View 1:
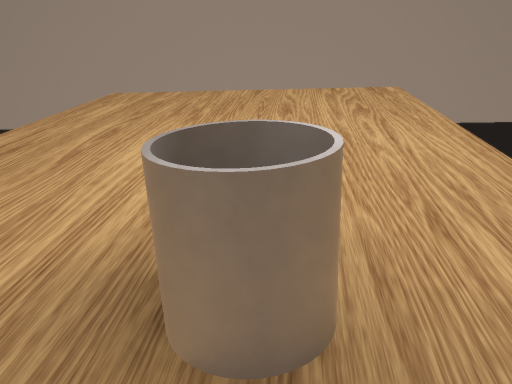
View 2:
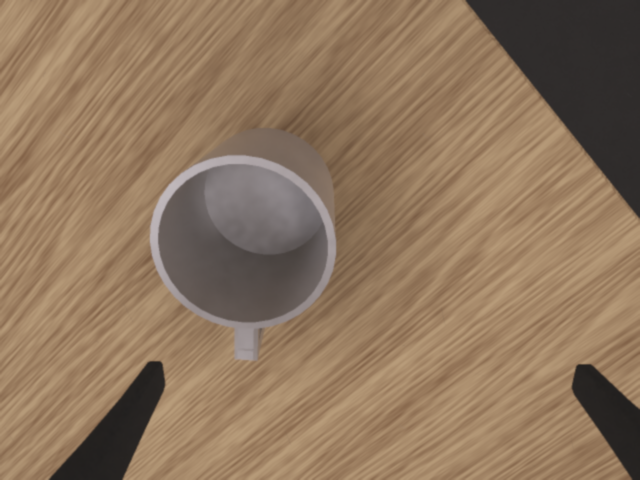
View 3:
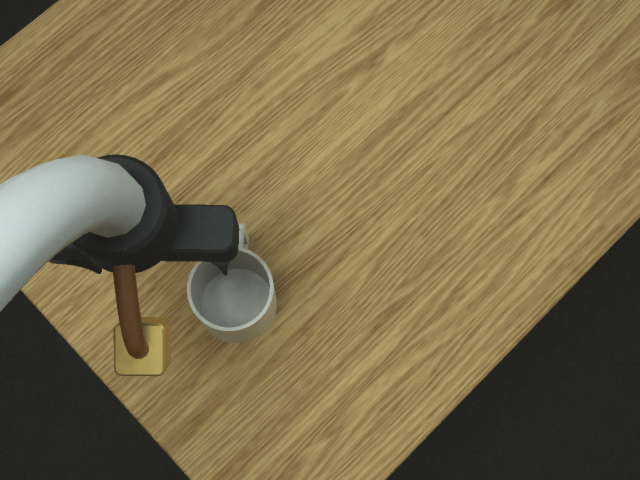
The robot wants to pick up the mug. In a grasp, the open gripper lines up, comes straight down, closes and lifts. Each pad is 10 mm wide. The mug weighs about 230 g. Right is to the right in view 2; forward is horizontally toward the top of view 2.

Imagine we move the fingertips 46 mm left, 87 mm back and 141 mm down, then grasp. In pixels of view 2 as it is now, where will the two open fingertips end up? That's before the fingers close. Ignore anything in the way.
(181, 348) and (351, 349)

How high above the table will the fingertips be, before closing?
42 mm

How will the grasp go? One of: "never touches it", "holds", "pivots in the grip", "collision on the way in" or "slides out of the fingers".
never touches it

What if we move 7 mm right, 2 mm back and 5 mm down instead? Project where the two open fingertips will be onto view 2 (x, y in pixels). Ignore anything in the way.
(199, 369) and (590, 371)

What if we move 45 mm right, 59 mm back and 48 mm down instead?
(337, 424) and (601, 427)
